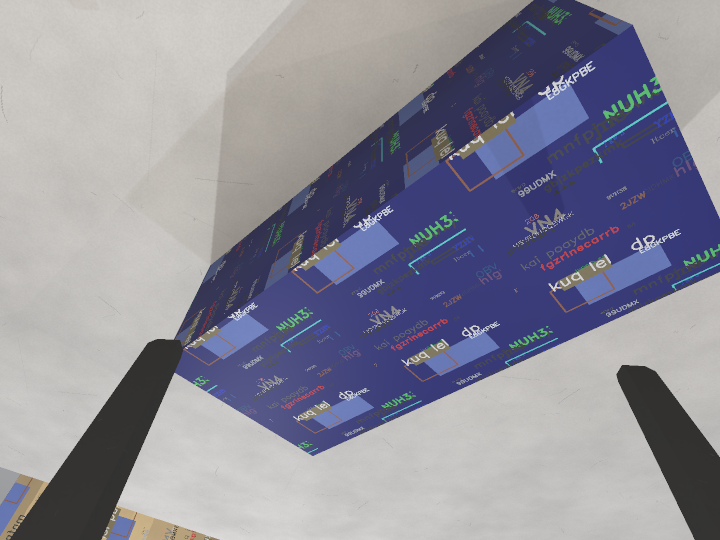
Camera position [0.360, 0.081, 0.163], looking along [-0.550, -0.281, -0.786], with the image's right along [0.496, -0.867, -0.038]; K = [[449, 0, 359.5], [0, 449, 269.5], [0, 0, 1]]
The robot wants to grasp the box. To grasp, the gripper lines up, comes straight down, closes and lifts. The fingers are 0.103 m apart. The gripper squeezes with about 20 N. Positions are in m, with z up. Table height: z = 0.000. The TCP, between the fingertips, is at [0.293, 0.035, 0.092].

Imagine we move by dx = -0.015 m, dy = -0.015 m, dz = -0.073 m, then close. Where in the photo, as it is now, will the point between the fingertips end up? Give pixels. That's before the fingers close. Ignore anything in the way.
[404, 247]

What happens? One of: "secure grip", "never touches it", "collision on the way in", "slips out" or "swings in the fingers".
collision on the way in
